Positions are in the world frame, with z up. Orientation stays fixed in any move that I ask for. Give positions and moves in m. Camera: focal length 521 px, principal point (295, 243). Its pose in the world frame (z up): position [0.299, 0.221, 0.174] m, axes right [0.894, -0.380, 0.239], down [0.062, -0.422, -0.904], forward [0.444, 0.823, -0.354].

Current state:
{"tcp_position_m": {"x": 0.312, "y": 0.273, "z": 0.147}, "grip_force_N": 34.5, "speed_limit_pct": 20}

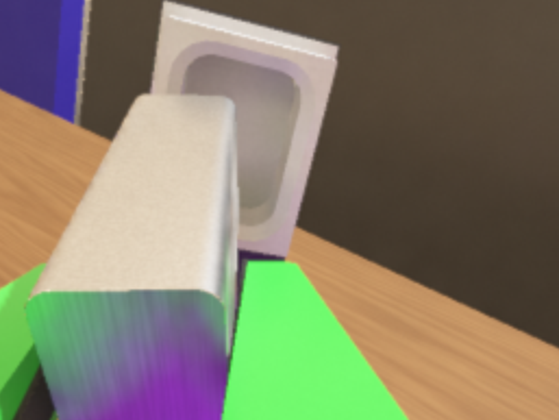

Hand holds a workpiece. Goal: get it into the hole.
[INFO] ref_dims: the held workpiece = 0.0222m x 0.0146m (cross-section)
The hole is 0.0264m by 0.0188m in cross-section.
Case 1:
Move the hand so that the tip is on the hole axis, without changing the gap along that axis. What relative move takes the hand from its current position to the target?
{"x": 0.006, "y": -0.002, "z": 0.003}
